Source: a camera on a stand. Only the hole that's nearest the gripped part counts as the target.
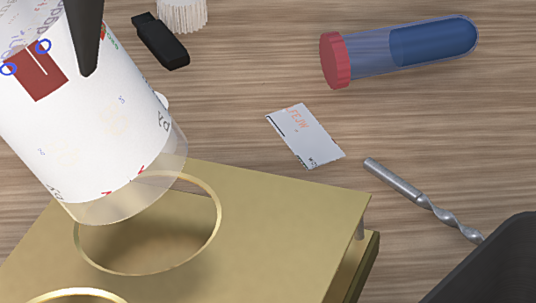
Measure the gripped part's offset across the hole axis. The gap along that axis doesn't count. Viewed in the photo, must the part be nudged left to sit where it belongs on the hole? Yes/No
No
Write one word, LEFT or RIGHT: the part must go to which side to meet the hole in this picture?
RIGHT
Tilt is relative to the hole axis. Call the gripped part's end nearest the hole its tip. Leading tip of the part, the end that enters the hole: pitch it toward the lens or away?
Away
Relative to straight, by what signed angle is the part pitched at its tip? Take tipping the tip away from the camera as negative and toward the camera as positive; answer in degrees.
+7.6°
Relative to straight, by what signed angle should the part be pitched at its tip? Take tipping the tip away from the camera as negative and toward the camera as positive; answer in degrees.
-7.6°
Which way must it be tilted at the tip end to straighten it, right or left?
left
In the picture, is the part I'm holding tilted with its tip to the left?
No
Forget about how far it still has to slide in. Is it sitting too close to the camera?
Yes
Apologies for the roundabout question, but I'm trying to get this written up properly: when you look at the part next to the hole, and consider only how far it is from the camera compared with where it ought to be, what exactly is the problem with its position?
It's too close to the camera
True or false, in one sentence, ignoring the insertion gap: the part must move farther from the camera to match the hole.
True, it must move farther from the camera.
